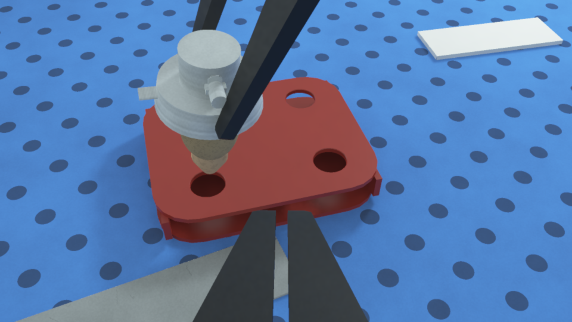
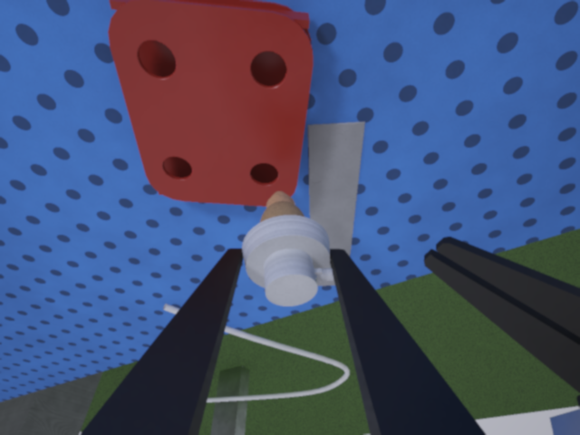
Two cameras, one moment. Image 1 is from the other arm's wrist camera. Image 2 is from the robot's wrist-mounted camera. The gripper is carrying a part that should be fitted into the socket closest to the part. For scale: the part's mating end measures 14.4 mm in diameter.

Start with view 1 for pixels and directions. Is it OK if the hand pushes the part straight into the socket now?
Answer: No. Tilt the part's back end 4° left and 5° to the far side, pivoting on its leading end. Shift the part 1.7 mm left and 8.6 mm to the far side. Then push it straight in.
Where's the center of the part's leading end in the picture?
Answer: [209, 167]
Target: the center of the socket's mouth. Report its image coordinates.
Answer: [207, 183]
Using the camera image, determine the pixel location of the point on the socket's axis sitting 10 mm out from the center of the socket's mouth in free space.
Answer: [205, 167]
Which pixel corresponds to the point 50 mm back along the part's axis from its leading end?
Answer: [209, 71]
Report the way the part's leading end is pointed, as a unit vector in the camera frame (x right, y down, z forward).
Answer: [-0.11, 0.65, 0.75]
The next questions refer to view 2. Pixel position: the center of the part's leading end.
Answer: [279, 196]
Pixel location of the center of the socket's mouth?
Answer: [264, 174]
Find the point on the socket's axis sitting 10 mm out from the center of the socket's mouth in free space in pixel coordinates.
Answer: [263, 186]
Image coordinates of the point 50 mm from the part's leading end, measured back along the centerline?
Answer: [289, 271]
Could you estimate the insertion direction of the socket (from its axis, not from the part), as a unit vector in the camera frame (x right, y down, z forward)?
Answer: [0.00, -0.71, 0.71]
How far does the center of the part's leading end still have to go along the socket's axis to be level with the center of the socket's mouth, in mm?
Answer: 18.1 mm
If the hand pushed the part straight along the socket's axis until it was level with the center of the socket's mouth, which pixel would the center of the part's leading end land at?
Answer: [280, 174]
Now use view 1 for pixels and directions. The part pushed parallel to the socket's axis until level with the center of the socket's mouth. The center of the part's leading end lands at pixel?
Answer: [213, 197]
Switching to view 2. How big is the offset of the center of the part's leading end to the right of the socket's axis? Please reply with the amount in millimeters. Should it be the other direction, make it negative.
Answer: +8.7
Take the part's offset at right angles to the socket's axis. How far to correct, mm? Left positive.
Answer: 8.7 mm
